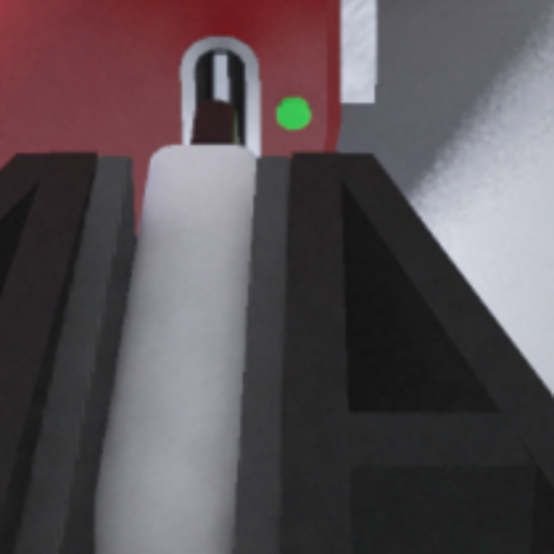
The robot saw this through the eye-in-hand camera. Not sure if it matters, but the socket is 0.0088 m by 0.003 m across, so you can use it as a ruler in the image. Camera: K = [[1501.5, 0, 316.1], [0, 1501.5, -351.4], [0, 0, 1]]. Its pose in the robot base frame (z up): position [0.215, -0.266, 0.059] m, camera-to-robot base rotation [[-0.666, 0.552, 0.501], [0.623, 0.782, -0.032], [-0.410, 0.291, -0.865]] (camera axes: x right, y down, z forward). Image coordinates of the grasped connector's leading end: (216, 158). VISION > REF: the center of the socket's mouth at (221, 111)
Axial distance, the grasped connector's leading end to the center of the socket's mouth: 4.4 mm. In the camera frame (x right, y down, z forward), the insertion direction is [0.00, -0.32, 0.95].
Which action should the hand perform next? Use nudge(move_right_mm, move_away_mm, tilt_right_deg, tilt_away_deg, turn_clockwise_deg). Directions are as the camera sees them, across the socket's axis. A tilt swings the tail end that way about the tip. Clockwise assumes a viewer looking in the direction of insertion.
nudge(0.0, 0.0, 0, 0, 0)
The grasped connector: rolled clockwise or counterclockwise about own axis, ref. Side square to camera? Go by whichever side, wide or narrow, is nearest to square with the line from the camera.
Counterclockwise
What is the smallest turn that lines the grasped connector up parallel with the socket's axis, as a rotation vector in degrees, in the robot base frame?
[0, 0, 0]
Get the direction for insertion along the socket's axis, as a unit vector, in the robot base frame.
[0.30, -0.28, -0.91]
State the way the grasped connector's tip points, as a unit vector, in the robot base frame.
[0.30, -0.28, -0.91]
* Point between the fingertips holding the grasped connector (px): (199, 299)
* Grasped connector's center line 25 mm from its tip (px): (178, 546)
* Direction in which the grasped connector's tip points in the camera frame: [0.00, -0.32, 0.95]
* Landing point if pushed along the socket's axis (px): (221, 111)
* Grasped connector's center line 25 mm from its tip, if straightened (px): (178, 546)
